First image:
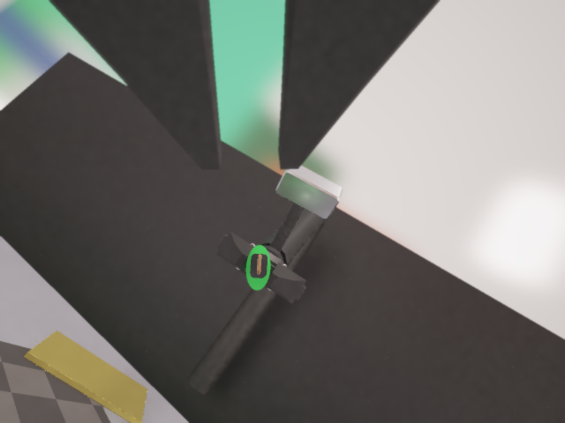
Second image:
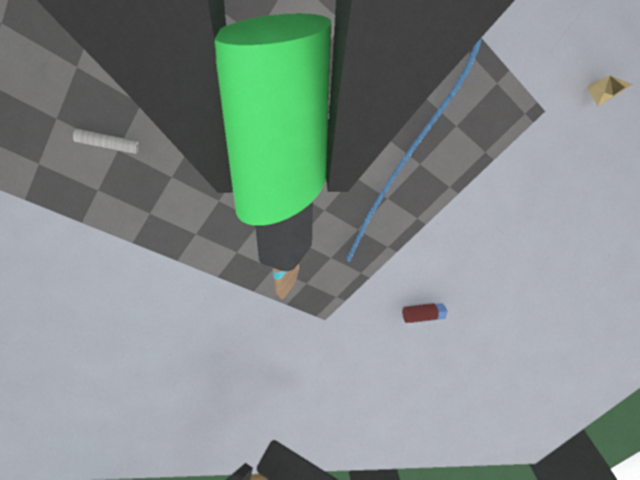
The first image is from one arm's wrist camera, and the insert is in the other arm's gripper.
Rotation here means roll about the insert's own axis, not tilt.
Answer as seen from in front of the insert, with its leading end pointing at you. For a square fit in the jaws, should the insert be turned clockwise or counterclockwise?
Clockwise
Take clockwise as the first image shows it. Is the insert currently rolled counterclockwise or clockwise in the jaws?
Counterclockwise
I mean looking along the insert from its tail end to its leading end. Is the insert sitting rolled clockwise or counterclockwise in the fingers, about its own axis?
Clockwise
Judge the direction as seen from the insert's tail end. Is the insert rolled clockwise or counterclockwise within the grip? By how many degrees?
Clockwise, 29°
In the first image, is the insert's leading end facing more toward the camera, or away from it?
Toward
